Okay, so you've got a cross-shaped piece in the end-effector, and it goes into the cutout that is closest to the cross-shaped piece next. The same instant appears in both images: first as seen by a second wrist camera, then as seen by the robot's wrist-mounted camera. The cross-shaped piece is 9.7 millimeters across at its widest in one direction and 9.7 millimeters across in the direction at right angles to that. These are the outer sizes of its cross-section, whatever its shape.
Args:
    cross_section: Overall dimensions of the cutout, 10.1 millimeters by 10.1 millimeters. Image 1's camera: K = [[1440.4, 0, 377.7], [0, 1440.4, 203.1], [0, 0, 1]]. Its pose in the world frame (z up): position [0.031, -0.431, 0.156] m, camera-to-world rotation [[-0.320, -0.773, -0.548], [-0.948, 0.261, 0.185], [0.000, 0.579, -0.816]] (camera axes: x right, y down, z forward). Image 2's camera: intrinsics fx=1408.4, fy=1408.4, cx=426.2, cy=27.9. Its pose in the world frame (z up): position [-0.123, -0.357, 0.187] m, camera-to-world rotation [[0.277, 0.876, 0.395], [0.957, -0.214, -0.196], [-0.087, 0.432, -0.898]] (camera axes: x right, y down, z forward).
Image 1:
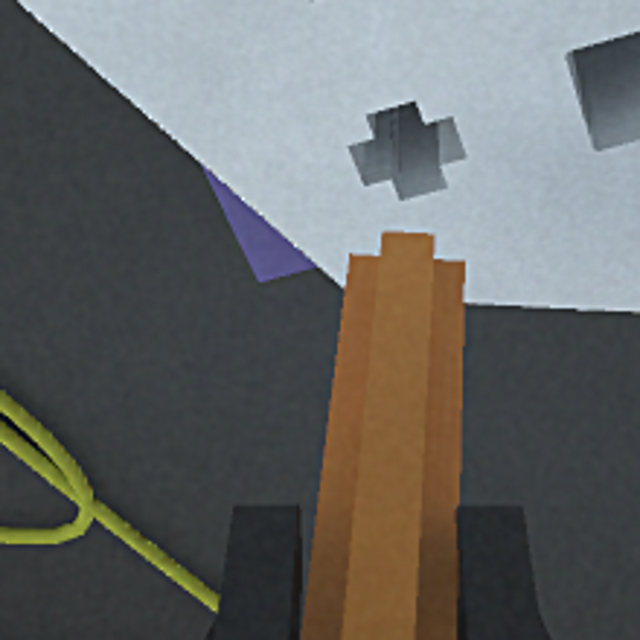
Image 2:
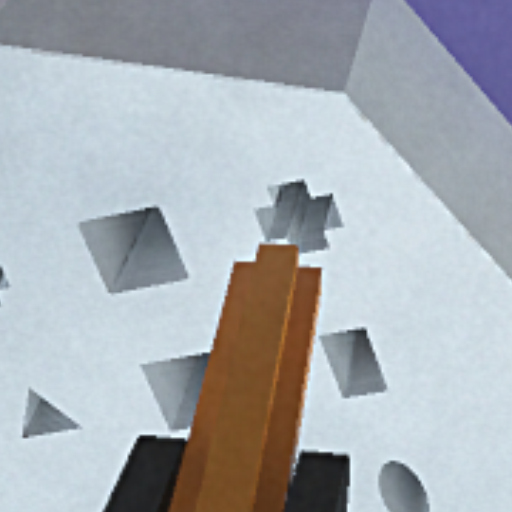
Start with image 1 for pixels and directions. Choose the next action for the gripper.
Tilt the cross-shaped piece's tail end 4° right, pivoting on its tip. Turn it 20° counterclockwise, as seen from its tail end. Shift the cross-shaped piece 2.2 mm closer to the camera. Then slide it straight in.

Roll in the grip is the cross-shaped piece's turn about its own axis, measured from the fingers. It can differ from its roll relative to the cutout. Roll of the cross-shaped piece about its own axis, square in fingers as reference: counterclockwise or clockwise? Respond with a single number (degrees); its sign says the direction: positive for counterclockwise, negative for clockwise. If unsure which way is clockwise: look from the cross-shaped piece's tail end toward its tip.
-2
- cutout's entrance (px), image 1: (407, 152)
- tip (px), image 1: (406, 277)
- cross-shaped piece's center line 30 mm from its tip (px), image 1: (385, 559)
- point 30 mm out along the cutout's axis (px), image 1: (414, 370)
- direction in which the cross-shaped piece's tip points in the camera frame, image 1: [0.06, -0.60, 0.80]
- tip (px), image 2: (277, 280)
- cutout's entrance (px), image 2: (298, 218)
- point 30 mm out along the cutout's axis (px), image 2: (249, 380)
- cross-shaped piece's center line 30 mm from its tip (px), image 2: (238, 471)
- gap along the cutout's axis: 15.9 mm
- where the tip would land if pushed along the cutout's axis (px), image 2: (301, 202)
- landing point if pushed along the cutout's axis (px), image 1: (403, 172)
